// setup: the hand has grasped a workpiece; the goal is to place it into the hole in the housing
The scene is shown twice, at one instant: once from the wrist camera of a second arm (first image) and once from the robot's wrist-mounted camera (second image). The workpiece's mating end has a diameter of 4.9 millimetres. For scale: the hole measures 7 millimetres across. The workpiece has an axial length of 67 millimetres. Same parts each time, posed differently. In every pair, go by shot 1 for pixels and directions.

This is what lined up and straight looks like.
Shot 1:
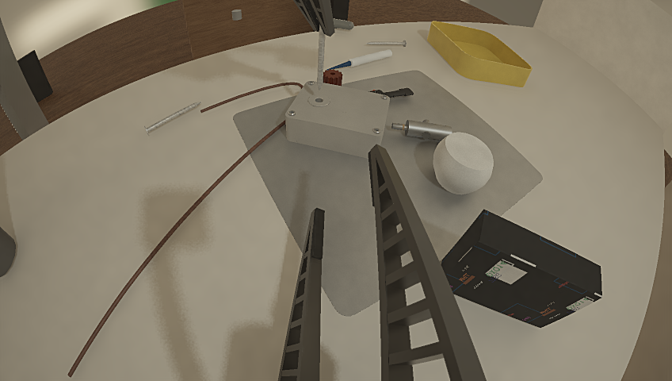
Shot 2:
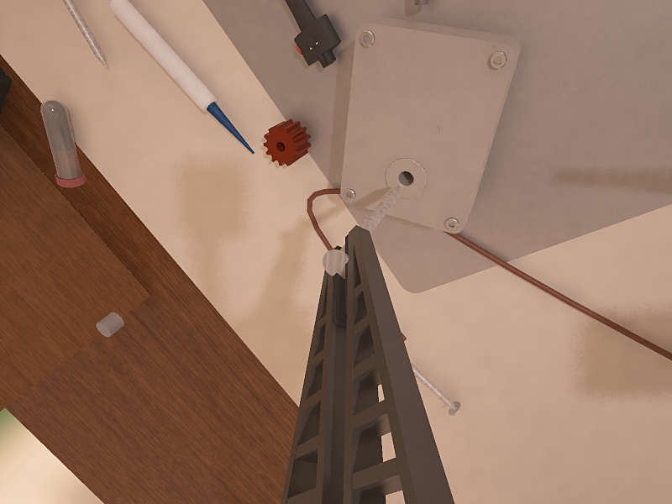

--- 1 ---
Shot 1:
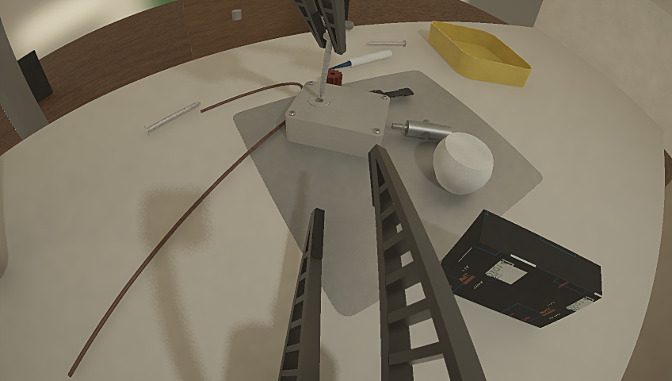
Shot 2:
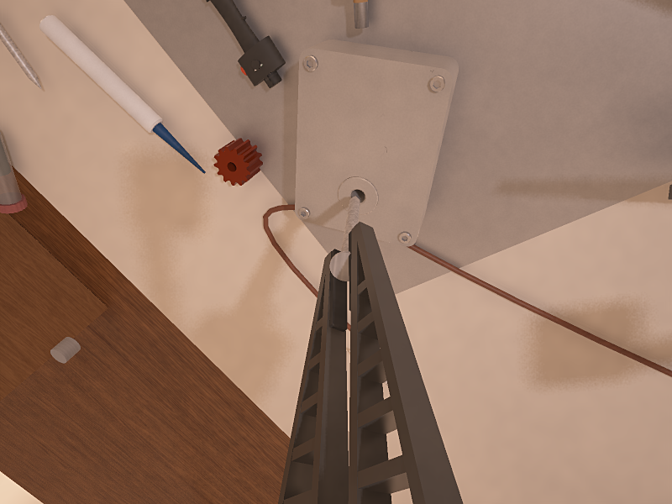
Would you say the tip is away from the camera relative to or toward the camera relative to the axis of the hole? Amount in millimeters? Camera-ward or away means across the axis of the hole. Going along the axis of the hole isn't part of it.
0 mm

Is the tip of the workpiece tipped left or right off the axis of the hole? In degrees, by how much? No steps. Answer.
4.1 degrees left

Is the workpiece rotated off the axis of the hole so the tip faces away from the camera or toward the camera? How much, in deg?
14.4 degrees away

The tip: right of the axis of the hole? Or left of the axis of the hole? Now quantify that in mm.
1 mm right

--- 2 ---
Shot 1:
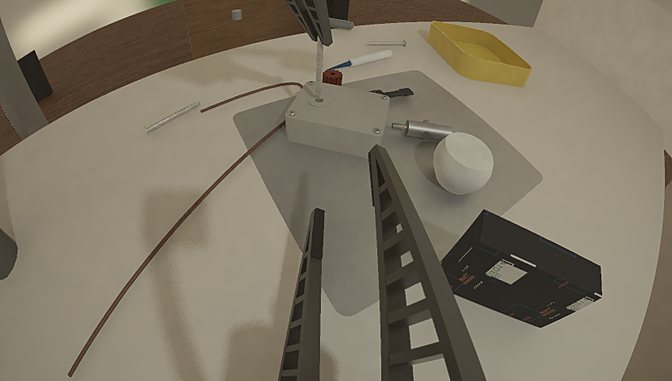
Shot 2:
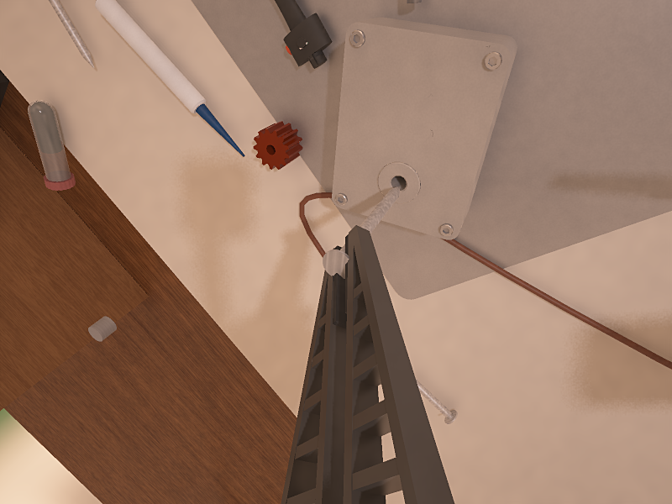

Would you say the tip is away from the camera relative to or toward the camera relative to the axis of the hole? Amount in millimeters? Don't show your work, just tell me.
1 mm toward

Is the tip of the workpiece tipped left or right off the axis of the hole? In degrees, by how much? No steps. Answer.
0.0 degrees

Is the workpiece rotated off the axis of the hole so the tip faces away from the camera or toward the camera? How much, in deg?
0.0 degrees

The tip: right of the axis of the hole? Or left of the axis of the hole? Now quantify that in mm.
1 mm left
